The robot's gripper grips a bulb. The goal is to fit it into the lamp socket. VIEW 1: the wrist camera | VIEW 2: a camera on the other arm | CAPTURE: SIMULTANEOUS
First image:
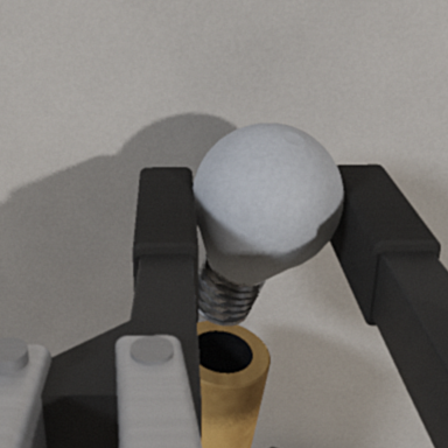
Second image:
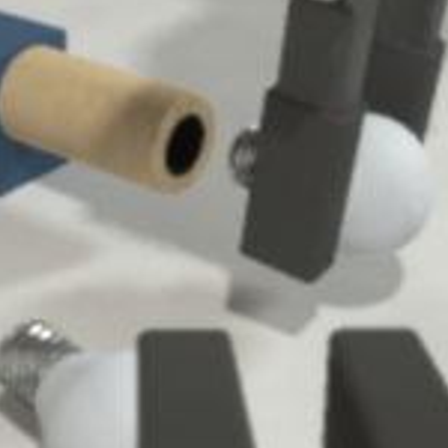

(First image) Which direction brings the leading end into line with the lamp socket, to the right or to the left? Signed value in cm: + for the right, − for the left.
0.2
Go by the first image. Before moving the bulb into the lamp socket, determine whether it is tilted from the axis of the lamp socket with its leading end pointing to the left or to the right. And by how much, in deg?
Left, 10.3°
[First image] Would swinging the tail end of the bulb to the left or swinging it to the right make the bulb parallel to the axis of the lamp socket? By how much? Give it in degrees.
Left, 10.3°
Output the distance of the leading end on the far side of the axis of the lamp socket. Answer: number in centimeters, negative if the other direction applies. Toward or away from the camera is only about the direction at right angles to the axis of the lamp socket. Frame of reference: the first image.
-0.1
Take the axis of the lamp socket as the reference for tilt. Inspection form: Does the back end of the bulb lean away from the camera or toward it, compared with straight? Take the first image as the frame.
The back end leans 7.7° toward the camera.
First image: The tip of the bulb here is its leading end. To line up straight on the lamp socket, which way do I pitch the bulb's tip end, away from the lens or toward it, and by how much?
Toward the lens, 7.7°
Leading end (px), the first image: (219, 303)
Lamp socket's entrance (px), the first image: (221, 351)
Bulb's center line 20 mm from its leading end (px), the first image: (253, 227)
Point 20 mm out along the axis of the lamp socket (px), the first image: (236, 270)
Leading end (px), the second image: (248, 155)
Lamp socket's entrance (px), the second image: (185, 145)
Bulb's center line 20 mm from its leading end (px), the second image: (332, 178)
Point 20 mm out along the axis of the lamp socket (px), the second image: (274, 177)
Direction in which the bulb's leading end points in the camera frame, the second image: [-0.63, -0.34, 0.70]
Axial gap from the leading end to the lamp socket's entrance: 1.3 cm
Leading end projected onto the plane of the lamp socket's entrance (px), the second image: (192, 136)
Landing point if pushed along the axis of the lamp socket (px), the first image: (210, 354)
